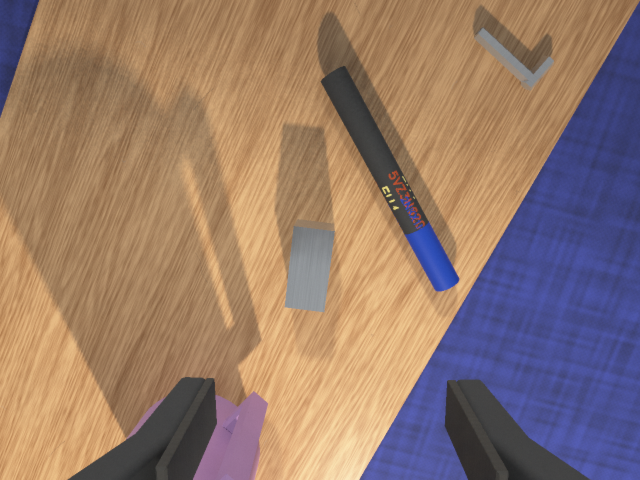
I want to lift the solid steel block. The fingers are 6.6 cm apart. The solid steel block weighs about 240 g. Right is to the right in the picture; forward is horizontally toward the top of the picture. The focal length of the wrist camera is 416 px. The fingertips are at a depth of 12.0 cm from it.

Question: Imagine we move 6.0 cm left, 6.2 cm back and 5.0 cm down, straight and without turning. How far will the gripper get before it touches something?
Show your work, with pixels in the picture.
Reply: Path of the gripper's tip: (330, 401) to (192, 465)
Height above the table: 14.5 cm to 9.4 cm
Nothing is in the way.
Answer: All the way

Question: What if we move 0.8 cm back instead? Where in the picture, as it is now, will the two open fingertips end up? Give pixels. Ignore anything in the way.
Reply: (217, 424) and (444, 426)

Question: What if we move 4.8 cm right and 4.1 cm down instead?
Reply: (369, 342) and (543, 343)

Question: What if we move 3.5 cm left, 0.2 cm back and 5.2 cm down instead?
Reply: (166, 335) and (325, 336)

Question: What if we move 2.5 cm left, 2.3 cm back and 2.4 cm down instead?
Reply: (166, 420) and (351, 422)

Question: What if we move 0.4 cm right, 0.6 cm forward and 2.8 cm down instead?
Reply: (246, 342) and (435, 343)

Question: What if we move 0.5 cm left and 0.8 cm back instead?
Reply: (199, 424) and (425, 427)

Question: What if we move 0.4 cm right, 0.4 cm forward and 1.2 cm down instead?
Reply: (238, 369) and (448, 370)
